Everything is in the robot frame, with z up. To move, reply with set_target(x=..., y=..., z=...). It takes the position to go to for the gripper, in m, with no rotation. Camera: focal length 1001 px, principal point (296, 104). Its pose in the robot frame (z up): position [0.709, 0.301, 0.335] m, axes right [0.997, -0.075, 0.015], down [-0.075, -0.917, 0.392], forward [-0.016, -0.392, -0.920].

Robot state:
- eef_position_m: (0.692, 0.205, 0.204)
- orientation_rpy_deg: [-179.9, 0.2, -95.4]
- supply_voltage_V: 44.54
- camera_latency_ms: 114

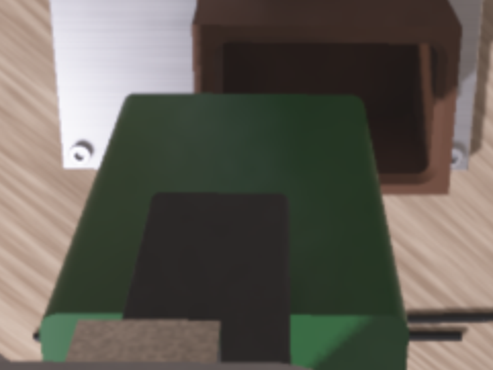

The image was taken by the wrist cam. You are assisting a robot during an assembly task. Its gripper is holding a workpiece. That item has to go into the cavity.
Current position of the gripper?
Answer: (0.692, 0.205, 0.204)
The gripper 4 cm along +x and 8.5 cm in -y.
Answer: set_target(x=0.732, y=0.120, z=0.204)
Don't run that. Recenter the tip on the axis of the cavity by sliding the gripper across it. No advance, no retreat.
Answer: set_target(x=0.711, y=0.206, z=0.204)
